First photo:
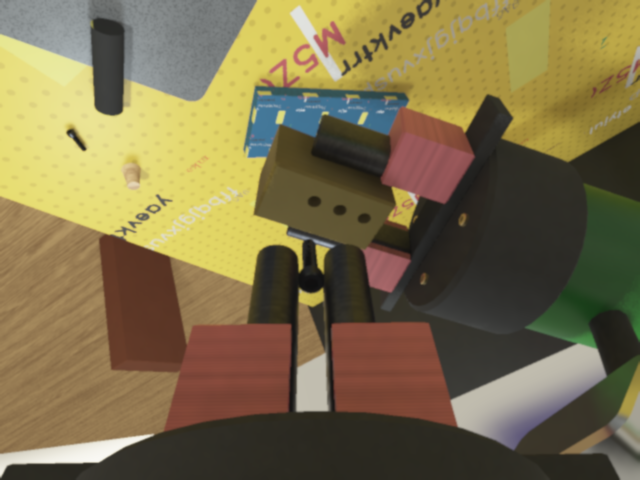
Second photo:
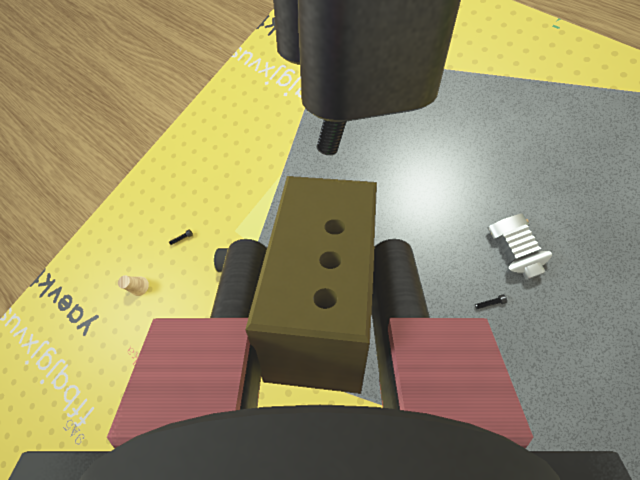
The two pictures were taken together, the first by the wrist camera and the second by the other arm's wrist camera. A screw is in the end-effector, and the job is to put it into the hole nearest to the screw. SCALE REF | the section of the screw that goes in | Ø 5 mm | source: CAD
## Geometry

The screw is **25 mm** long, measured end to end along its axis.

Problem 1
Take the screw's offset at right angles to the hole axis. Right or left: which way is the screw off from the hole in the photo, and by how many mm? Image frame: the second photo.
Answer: Left, 2.0 mm

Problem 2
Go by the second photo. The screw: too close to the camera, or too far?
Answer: Too far

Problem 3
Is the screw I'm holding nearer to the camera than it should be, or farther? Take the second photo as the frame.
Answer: It's farther than it should be.

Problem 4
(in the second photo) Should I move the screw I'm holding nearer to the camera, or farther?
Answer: I should move it nearer.

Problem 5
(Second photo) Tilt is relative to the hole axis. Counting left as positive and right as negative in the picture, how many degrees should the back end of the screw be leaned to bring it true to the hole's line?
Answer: 13.9°
